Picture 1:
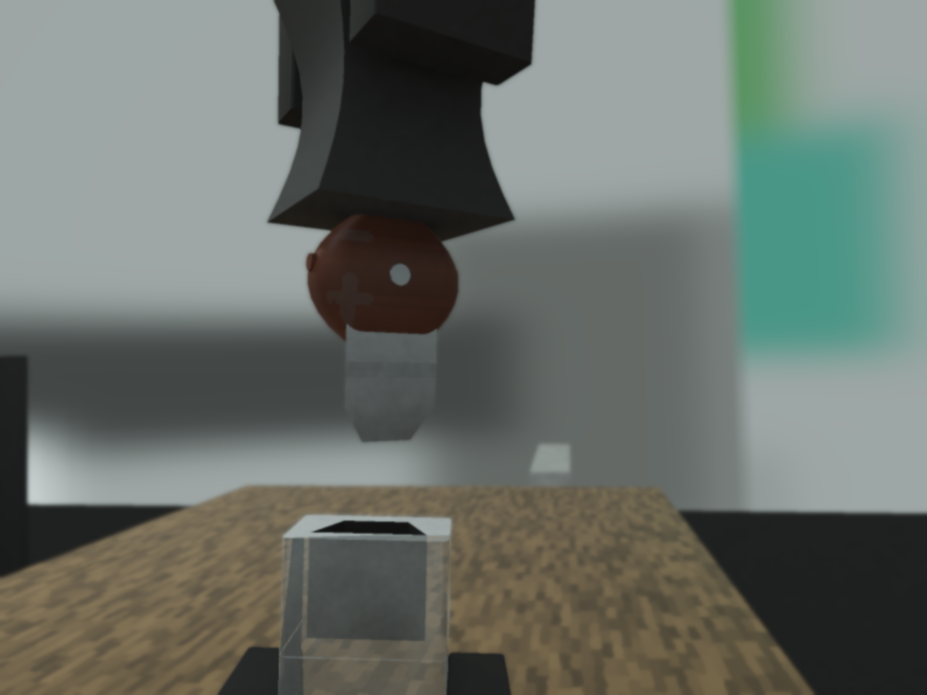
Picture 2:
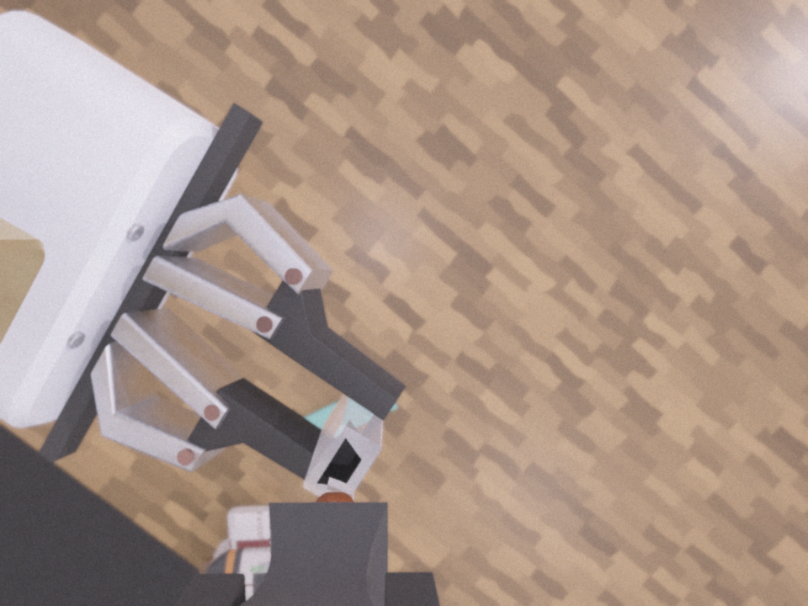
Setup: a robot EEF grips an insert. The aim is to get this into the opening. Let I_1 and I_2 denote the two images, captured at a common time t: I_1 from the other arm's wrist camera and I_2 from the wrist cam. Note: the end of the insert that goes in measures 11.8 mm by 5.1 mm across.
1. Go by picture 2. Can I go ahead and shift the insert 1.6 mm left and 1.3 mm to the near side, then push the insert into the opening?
Not yet. Twist the insert 31.7° clockwise, as seen from its rear end. Then make that move, and guide it straight in.
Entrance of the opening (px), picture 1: (372, 527)
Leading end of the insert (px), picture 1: (382, 440)
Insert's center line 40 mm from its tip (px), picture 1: (389, 115)
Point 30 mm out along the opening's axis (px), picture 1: (378, 275)
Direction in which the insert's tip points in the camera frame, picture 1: [-0.02, 1.00, -0.02]
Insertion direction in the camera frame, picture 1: [-0.02, 1.00, -0.03]
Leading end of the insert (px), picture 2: (343, 493)
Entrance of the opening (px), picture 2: (342, 467)
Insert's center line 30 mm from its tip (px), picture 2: (327, 579)
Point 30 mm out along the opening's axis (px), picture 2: (327, 537)
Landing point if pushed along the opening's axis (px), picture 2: (347, 473)
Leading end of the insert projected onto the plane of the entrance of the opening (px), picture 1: (379, 523)
